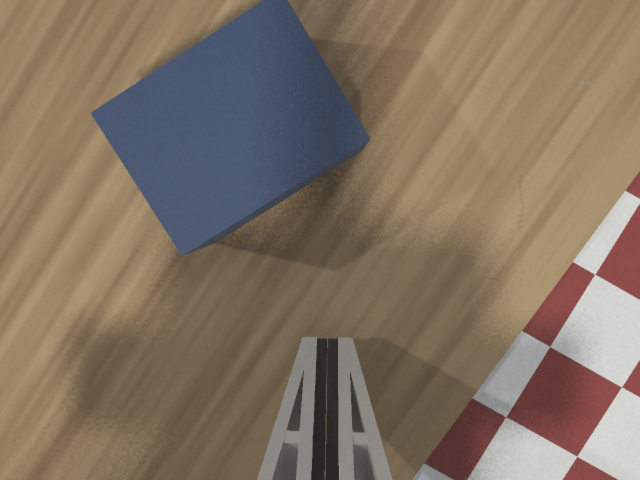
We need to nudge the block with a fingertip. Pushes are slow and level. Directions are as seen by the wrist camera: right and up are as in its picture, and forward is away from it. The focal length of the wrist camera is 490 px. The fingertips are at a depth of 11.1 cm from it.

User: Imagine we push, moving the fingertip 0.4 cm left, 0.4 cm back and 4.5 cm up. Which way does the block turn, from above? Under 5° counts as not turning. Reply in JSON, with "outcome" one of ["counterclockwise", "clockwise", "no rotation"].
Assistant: {"outcome": "counterclockwise"}

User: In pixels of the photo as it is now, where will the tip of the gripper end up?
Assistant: (309, 149)

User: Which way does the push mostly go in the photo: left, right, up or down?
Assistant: up

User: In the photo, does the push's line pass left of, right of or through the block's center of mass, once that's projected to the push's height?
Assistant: Right of it
